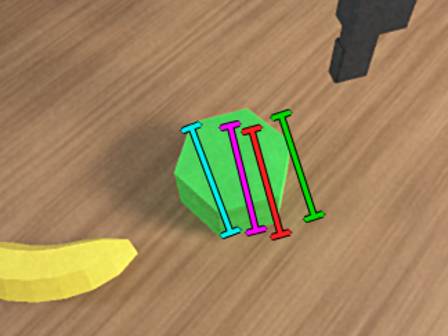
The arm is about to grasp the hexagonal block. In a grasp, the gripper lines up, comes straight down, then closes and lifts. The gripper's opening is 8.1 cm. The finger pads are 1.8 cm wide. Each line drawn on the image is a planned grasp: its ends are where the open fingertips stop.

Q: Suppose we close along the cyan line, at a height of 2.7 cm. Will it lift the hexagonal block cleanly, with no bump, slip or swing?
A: Yes
